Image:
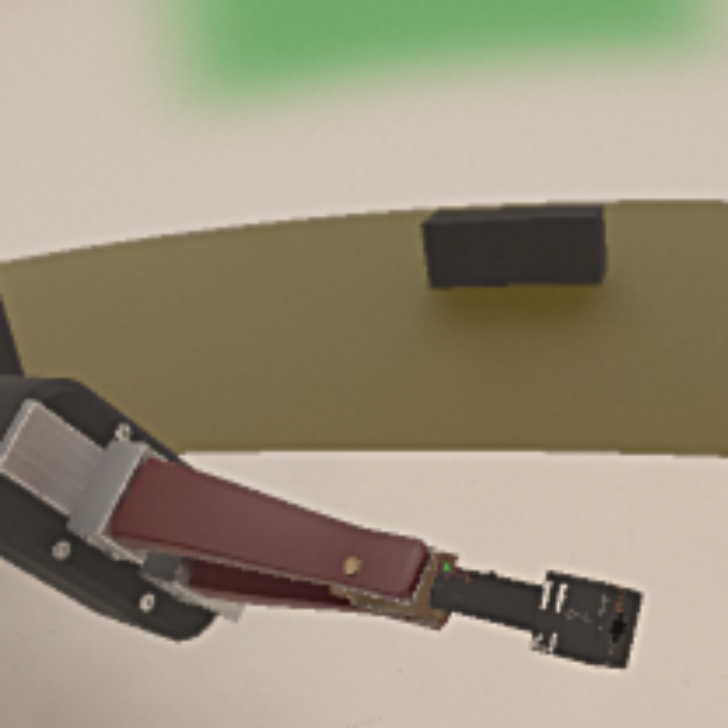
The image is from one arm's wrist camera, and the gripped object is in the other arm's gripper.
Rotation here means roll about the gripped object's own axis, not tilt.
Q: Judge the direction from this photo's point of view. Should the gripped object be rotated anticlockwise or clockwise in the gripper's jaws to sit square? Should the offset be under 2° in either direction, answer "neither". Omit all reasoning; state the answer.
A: clockwise
